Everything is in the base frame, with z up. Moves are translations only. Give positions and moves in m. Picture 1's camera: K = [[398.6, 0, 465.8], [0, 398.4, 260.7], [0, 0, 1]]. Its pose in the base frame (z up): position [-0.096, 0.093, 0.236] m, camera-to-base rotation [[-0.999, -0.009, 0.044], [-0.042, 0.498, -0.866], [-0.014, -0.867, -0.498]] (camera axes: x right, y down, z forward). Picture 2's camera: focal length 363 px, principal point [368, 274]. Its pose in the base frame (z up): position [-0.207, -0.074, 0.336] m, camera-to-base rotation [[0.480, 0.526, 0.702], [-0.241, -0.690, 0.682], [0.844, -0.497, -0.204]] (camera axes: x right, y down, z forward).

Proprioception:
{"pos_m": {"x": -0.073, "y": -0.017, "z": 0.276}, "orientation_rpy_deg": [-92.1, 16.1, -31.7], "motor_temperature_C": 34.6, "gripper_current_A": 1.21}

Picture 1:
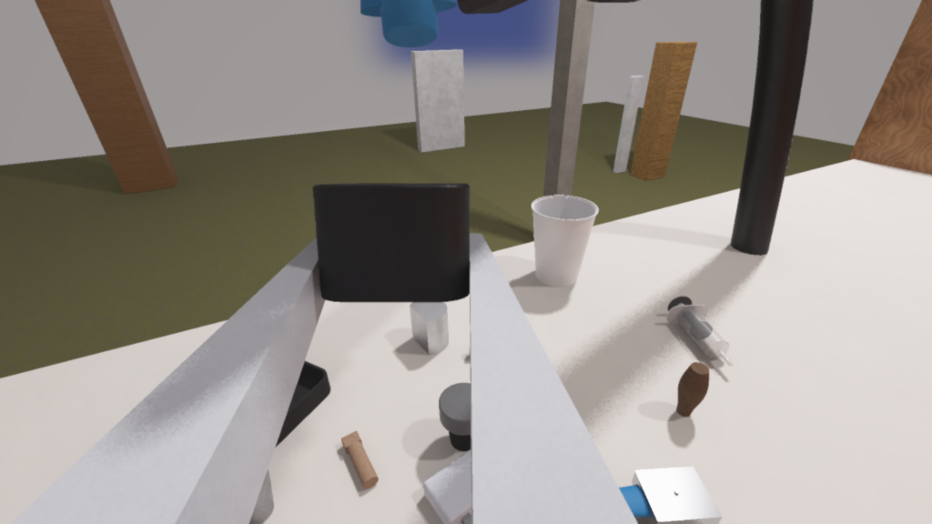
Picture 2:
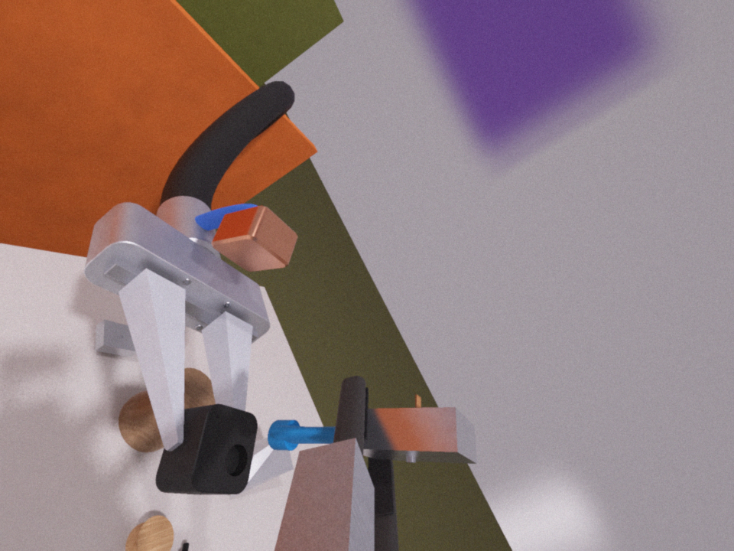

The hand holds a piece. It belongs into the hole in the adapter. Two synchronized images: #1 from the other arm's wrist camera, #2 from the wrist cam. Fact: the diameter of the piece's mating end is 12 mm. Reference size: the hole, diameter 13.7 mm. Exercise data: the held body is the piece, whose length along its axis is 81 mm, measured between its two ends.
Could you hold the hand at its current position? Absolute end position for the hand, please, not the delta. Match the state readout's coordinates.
{"x": -0.073, "y": -0.017, "z": 0.276}
